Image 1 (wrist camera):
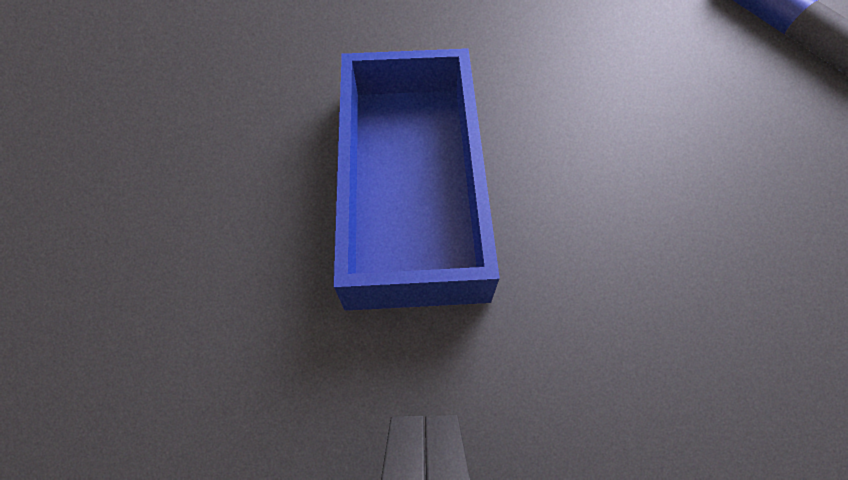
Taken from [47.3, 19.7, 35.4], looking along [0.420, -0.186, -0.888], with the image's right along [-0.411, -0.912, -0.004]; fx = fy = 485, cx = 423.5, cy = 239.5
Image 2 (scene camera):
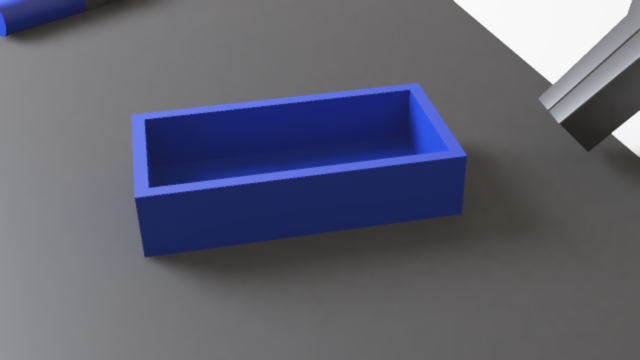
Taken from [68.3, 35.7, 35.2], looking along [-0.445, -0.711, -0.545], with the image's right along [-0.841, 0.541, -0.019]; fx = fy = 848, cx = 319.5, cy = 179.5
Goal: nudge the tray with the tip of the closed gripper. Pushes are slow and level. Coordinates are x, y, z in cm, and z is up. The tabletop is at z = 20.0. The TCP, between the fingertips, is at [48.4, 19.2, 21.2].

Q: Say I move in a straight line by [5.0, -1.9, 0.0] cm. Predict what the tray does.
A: It slides along with almost no turn.

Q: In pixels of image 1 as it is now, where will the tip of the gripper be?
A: [413, 263]

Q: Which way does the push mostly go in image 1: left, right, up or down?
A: up

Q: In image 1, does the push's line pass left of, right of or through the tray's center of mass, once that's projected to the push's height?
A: Through it

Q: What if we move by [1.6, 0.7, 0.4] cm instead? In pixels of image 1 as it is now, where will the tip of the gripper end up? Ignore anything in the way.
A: [376, 395]
